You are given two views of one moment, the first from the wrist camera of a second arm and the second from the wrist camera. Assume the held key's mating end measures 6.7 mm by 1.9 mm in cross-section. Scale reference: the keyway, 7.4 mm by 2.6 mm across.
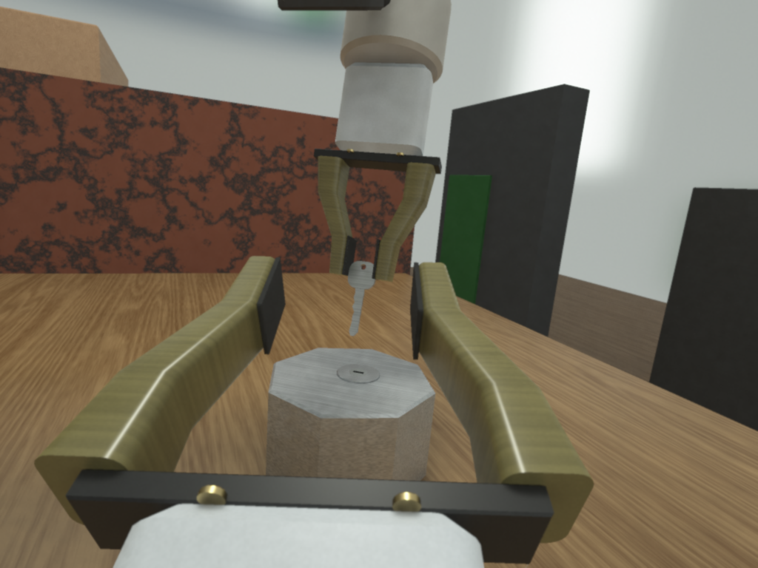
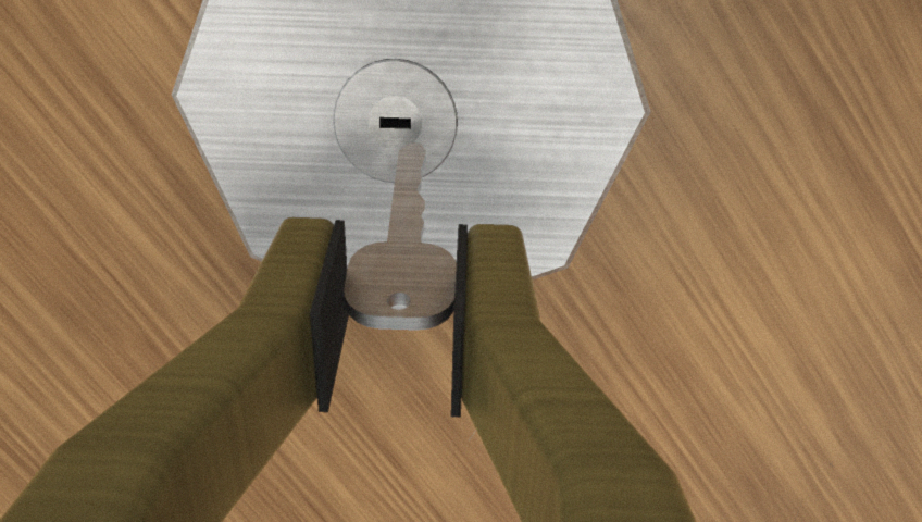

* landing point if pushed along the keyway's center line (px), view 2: [422, 123]
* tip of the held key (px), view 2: [415, 146]
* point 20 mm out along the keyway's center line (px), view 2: [387, 141]
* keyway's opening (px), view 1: [358, 372]
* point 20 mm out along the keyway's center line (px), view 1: [360, 344]
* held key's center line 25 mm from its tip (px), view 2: [407, 222]
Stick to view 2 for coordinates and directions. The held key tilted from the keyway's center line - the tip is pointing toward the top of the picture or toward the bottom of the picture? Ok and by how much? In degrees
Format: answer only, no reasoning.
22° up
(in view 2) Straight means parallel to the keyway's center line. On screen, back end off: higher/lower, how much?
Lower, 22°
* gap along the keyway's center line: 25.0 mm
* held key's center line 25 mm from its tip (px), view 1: [358, 299]
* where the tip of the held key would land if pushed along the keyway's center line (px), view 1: [349, 370]
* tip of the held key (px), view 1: [351, 335]
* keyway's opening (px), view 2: [395, 123]
